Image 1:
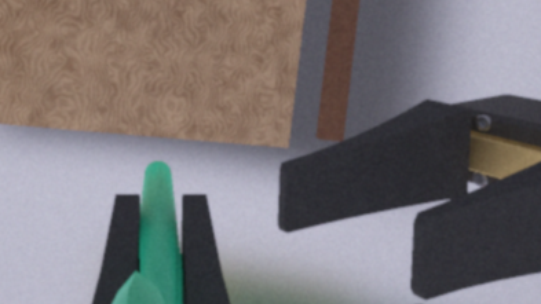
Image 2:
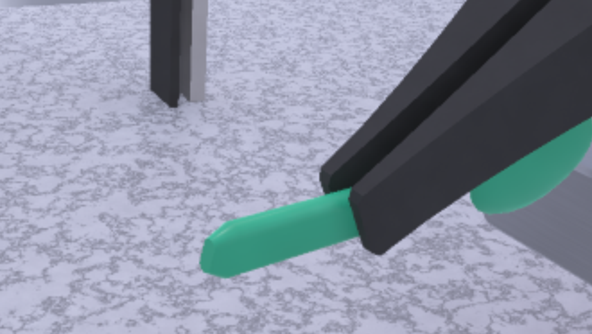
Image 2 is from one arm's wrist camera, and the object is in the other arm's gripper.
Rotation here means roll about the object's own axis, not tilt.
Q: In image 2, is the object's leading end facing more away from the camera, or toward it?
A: Toward
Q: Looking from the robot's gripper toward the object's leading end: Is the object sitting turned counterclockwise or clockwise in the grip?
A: Counterclockwise
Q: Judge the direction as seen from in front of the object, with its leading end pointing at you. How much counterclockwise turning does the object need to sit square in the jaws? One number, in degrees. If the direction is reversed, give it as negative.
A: +6.8
